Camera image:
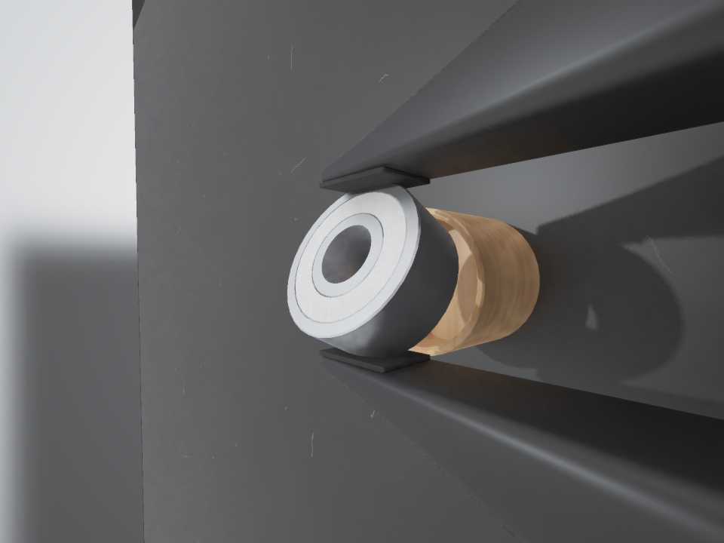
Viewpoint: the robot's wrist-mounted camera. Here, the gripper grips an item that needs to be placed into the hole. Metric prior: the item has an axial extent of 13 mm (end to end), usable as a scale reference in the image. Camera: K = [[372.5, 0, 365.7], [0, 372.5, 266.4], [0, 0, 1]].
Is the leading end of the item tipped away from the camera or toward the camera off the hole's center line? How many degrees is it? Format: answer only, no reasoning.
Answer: Away, 5°
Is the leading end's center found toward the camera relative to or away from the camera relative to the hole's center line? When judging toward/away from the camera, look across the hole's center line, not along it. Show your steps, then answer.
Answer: Leading end at x=387, y=283, hole at x=417, y=281
Gap along the axis ≈ 17.6 mm
Pushed straight in, it lands at x=438, y=281
Its miss has a component of 21.6 px toward the camera
Scale that way ≈ 3.24 px/mm
Offset = 21.6 / 3.24 = 6.7 mm
Final answer: Toward
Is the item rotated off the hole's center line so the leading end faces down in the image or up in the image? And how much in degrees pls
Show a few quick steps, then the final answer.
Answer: Leading end at x=387, y=283
10 mm back along its center line: x=356, y=261
If it were straight, that would be at x=351, y=284
The difference has a component of 23.0 px up in the image
At about 5.25 px/mm, that's 23.0 / 5.25 = 4.4 mm
Its back end leans asin(4.4 / 10) = 26° that way, so its leading end points down in the image
Final answer: Down, 26°
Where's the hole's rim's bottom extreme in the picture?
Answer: x=420, y=347
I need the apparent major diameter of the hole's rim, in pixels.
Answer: 132 px
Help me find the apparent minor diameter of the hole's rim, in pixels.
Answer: 102 px
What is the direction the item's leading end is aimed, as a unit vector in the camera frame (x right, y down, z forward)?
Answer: [0.63, 0.44, 0.64]
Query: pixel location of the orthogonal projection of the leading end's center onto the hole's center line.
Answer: x=366, y=283
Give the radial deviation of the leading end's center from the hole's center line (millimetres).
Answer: 6.7 mm
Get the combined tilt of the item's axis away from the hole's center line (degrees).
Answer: 26°
